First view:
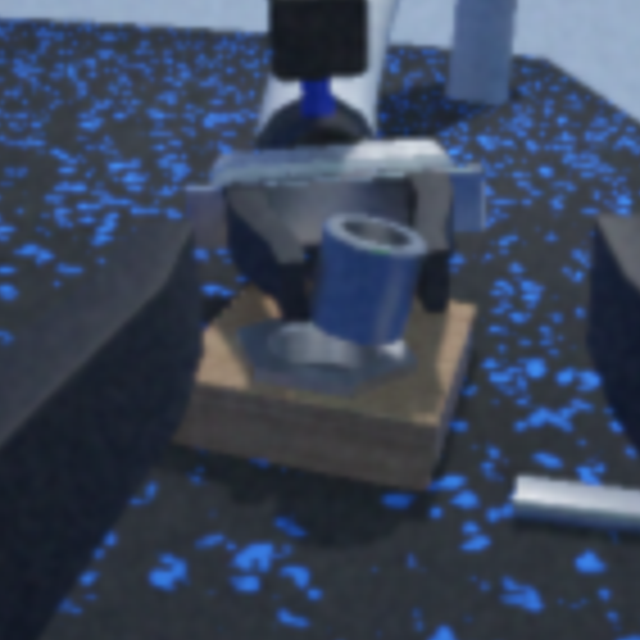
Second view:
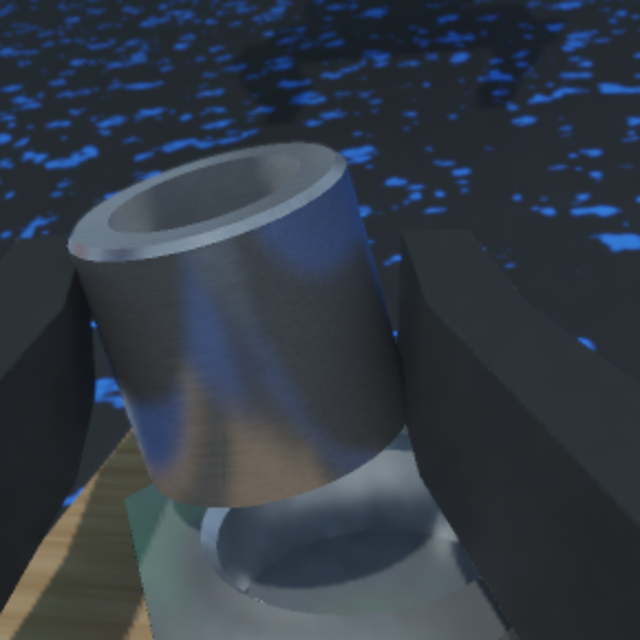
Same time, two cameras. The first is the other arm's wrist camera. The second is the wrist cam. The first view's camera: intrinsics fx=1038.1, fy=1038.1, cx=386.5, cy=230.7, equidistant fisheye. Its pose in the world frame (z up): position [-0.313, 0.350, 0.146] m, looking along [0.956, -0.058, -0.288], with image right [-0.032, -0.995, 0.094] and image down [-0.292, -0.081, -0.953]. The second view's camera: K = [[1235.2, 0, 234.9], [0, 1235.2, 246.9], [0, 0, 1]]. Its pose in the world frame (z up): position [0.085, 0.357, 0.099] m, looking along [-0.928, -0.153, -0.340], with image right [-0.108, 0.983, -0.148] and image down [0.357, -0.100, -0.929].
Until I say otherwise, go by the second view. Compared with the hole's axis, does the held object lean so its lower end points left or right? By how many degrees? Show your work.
Lower end at [278, 430]
20 mm back along its center line: [226, 264]
If it were straight, that would be at [252, 260]
The difference has a component of 26.6 px left
At about 9.62 px/mm, that's 26.6 / 9.62 = 2.8 mm
Its back end leans asin(2.8 / 20) = 8° that way, so its lower end points right
So: right, 8 degrees

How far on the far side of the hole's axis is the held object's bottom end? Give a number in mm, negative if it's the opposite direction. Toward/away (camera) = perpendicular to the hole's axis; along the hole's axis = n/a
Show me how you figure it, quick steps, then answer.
The second view: lower end at [278, 430], hole at [359, 513]
The first view: lower end at [354, 322], hole at [325, 344]
Let g be the gap along the axis, d the offset away from the second view's camera, and s the offset to the right in the second view
s ≈ -7.4 mm
In the second view it looks 9.8 mm out along the axis: 0.84 g + 0.54 d + 0.02 s = 9.8
In the first view it looks 7.0 mm out along the axis: 0.92 g - 0.39 d - 0.05 s = 7.0
Solving: g = 9.0 mm, d = 4.3 mm
So: 4.3

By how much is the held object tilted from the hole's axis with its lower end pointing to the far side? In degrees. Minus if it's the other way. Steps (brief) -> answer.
Lower end at [278, 430]
20 mm back along its center line: [226, 264]
If it were straight, that would be at [252, 260]
The difference has a component of 1.9 px to the far side
At about 3.41 px/mm, that's 1.9 / 3.41 = 0.6 mm
Its back end leans asin(0.6 / 20) = 2° that way, so its lower end points to the near side
So: -2
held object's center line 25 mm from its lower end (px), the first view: [374, 242]
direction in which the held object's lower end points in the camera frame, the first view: [-0.23, 0.93, 0.29]
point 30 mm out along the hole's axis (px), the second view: [325, 256]
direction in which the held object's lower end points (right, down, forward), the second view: [0.28, 0.91, 0.31]
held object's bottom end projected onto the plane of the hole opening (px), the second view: [289, 501]
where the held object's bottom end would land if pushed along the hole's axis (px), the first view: [351, 351]

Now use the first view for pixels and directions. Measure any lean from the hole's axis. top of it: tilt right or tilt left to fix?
left

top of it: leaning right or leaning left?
right
